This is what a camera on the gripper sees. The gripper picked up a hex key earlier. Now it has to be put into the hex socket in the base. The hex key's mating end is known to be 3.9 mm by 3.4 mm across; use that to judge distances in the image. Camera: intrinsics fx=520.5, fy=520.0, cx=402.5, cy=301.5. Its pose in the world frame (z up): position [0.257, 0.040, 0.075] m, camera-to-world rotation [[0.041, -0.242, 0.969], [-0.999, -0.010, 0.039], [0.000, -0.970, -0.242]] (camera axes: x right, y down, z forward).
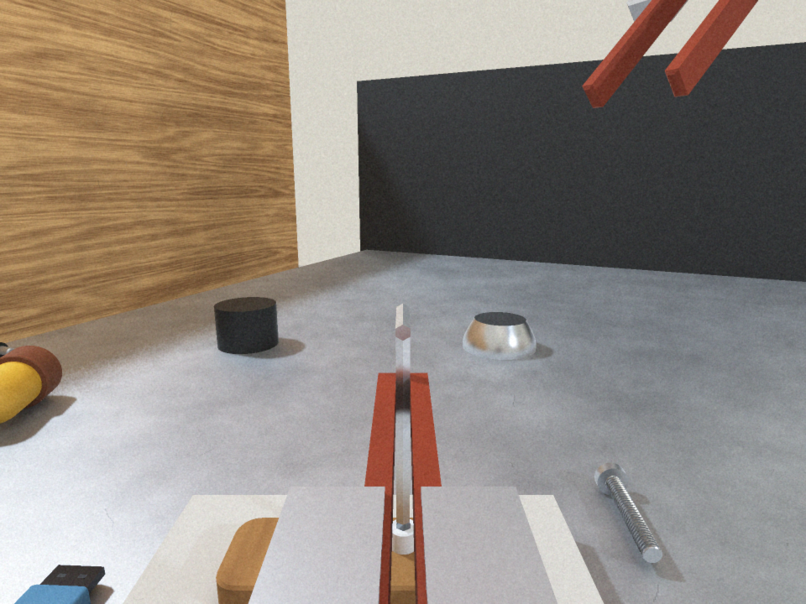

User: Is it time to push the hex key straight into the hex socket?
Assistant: Yes. It's lined up and straight, so push it straight in.
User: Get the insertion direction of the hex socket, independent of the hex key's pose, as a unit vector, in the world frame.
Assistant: [0.00, 0.00, -1.00]
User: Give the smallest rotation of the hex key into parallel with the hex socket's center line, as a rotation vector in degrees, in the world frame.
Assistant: [0, 0, 0]
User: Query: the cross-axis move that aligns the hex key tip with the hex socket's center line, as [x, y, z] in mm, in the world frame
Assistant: [0.0, -0.1, 0.0]
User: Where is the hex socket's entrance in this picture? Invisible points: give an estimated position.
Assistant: (403,525)
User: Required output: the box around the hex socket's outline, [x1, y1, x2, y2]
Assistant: [396, 520, 410, 530]
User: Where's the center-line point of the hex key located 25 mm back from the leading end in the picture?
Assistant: (403,432)
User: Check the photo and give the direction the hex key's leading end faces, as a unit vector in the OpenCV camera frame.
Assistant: [0.00, 0.97, 0.24]
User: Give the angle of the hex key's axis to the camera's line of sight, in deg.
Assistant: 53
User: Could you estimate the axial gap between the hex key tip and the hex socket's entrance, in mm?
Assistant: 1.5
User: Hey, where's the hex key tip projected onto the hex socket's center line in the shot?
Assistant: (403,520)
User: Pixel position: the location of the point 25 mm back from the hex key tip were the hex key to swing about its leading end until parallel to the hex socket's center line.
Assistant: (403,432)
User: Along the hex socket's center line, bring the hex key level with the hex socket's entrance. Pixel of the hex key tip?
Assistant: (403,525)
